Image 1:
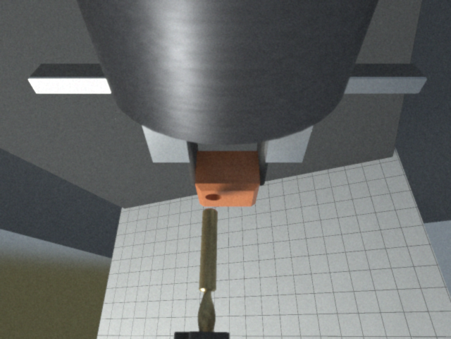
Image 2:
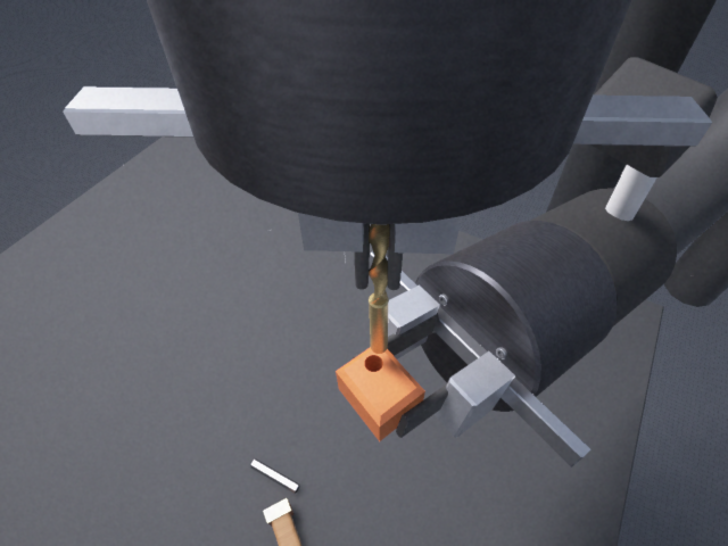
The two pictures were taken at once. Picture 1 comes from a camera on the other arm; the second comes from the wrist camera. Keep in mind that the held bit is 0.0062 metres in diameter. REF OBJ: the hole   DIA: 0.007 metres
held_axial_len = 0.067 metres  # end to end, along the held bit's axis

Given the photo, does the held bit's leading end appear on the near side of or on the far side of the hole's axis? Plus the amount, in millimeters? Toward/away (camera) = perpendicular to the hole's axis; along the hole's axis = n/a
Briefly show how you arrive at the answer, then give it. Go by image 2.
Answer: Image 2: leading end at [378, 347], hole at [373, 363]
Image 1: leading end at [210, 210], hole at [213, 197]
Let g be the gap along the axis, d the offset away from image 2's camera, and s the offset to the right in image 2
s ≈ 2.0 mm
In image 2 it looks 5.7 mm out along the axis: 0.45 g + 0.89 d - 0.01 s = 5.7
In image 1 it looks 5.4 mm out along the axis: 0.91 g - 0.23 d - 0.34 s = 5.4
Solving: g = 7.4 mm, d = 2.7 mm
So: 2.7 mm to the far side
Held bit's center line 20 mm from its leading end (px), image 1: [208, 261]
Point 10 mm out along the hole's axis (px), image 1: [212, 219]
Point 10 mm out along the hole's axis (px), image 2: [373, 350]
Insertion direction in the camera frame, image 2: [0.02, 0.61, 0.79]
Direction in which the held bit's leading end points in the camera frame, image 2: [0.02, 0.61, 0.79]
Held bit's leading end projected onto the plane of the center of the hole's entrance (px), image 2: [379, 356]
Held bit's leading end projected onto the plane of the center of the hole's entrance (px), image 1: [210, 194]
